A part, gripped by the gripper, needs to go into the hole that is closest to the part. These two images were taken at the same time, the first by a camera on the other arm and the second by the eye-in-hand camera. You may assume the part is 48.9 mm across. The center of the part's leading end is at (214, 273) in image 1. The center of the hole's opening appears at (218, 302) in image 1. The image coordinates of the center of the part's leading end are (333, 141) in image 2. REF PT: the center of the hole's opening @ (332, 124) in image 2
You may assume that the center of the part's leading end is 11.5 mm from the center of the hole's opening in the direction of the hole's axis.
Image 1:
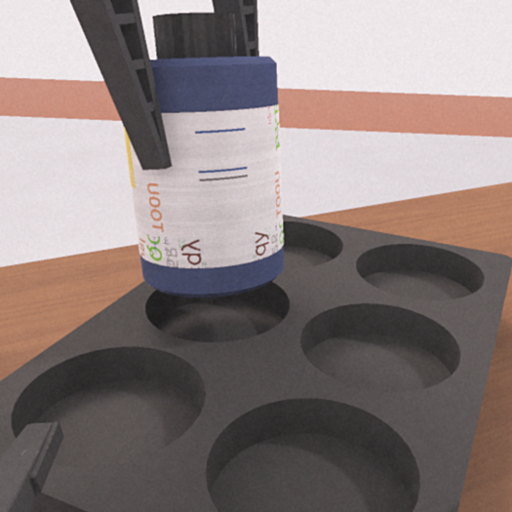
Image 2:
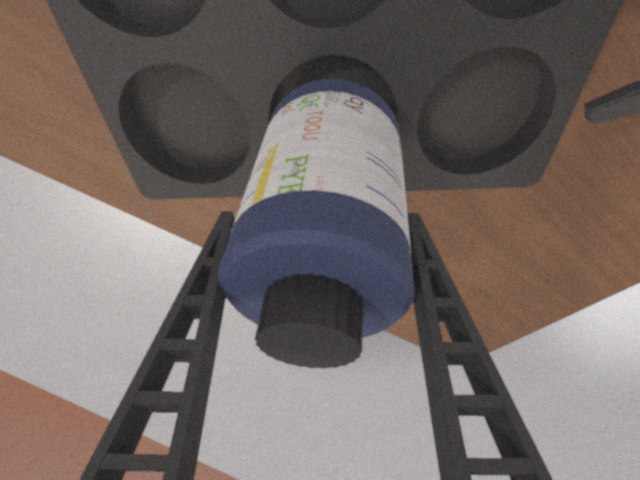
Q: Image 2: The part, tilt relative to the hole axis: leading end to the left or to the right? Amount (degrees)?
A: right, 5°
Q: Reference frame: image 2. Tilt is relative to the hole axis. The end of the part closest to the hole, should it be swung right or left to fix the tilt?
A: It should be swung left.
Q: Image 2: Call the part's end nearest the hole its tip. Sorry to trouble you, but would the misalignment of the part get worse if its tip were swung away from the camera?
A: No
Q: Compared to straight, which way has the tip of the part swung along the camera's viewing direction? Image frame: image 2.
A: Toward the camera
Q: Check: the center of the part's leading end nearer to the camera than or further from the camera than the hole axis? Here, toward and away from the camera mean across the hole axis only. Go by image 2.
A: further
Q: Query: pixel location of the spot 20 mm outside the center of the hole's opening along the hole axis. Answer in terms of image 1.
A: (216, 252)
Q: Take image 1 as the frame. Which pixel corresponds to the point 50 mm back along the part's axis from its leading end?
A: (202, 126)
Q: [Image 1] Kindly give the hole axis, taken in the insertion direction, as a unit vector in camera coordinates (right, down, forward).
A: [-0.03, 0.88, 0.48]
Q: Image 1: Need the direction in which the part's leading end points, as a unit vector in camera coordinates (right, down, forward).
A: [0.03, 0.93, 0.36]
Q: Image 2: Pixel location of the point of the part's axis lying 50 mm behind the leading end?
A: (321, 241)
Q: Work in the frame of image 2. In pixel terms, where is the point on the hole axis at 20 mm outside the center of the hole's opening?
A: (333, 149)
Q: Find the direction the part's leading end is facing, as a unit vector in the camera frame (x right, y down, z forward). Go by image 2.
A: [0.10, -0.76, 0.65]
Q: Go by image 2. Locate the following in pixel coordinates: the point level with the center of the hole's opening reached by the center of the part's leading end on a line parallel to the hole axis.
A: (332, 127)
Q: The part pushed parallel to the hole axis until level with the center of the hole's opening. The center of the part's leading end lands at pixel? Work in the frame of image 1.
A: (215, 302)
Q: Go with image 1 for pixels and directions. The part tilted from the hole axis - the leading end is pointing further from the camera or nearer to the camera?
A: nearer
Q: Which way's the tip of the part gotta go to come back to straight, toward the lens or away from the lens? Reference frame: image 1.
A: Away
